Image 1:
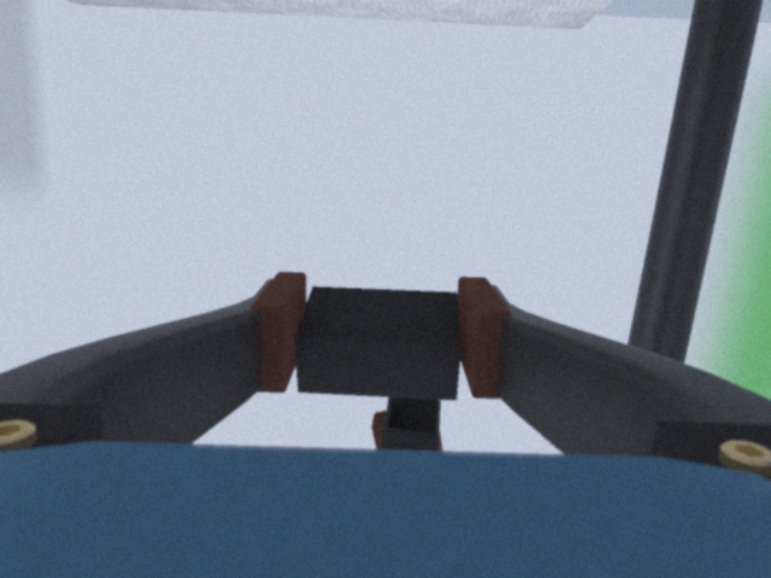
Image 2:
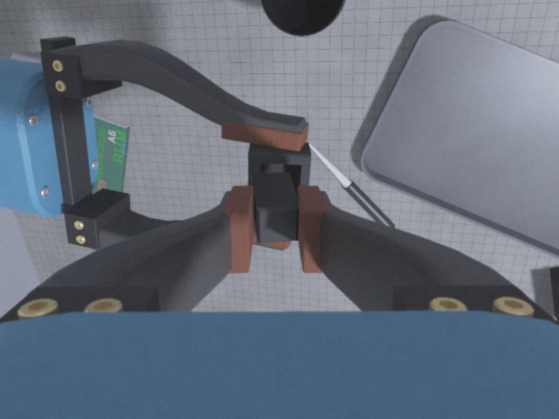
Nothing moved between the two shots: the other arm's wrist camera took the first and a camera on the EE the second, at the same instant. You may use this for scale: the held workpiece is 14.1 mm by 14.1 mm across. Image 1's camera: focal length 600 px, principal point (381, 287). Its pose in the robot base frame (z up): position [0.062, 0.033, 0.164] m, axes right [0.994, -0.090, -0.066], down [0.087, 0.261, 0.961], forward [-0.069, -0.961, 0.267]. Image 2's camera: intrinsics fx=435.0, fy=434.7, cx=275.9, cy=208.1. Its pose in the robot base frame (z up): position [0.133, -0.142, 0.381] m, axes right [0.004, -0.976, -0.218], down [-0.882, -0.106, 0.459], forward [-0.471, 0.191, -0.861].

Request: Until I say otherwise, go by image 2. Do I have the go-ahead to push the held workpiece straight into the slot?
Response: Not yet. Tilt the held workpiece's tail end 6.2° to the left and 5.8° nearer to the camera, pivoting on its tip. Roll it 2.4° clockwise, as seen from its tail end. Shift the held workpiece 4.0 mm to the right and 2.7 mm further from the camera. Then guide it straight in.
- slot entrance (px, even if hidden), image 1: (405, 367)
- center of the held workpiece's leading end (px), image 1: (413, 413)
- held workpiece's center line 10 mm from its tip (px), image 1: (408, 439)
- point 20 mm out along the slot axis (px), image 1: (403, 428)
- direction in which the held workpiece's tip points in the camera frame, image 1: [0.10, -0.82, -0.57]
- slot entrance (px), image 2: (280, 183)
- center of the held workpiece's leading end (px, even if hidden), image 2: (270, 188)
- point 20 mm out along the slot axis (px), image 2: (281, 204)
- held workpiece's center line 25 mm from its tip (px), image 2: (277, 224)
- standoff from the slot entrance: 11.3 mm
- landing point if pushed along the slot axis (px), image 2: (270, 176)
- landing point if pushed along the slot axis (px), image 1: (415, 377)
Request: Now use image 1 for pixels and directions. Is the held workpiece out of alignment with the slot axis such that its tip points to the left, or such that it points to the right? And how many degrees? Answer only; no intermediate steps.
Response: right, 5.5°
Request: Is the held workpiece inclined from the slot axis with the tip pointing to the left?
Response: no
